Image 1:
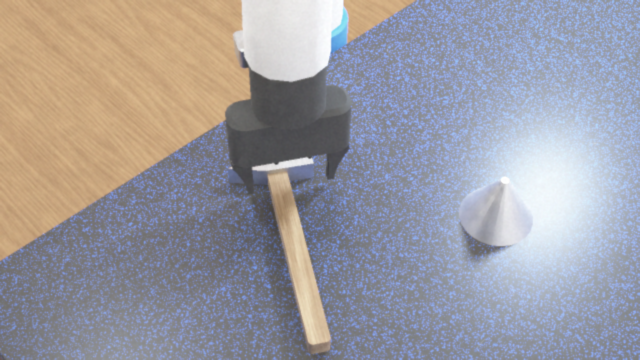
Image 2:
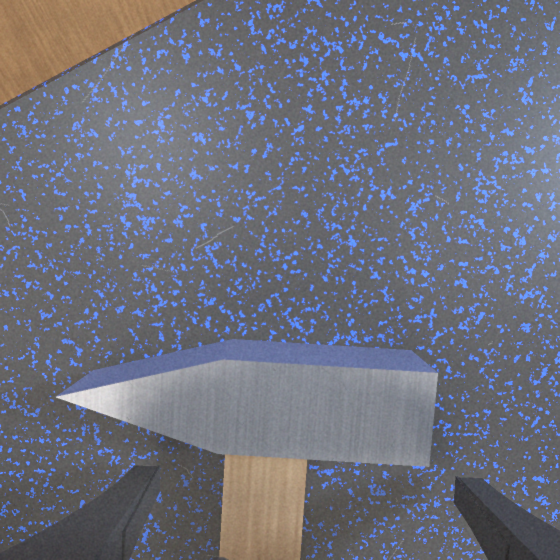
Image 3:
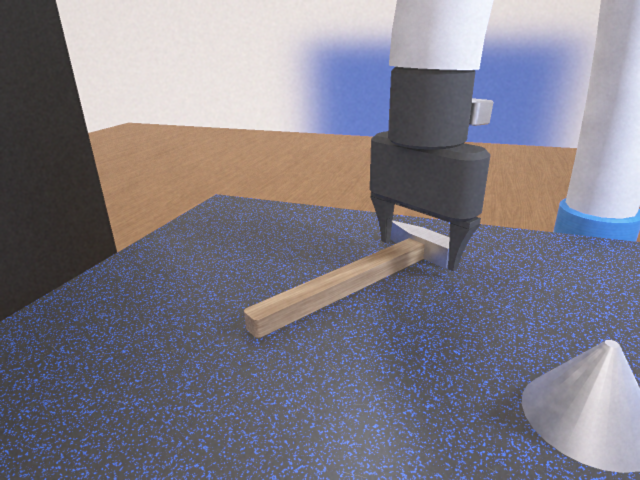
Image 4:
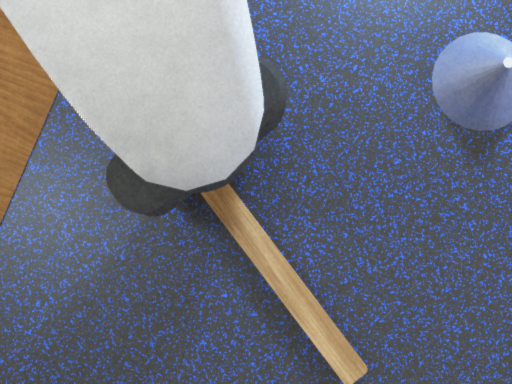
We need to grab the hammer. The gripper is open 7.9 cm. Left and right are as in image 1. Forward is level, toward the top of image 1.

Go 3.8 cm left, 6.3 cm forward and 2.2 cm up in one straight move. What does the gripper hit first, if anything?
The hammer
